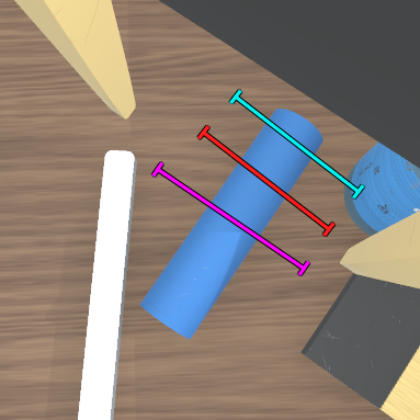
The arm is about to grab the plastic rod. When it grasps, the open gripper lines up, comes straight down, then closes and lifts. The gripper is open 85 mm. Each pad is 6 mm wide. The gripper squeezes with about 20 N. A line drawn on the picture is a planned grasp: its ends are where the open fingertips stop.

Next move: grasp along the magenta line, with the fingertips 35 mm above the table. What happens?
The fingers miss it, and close on air.
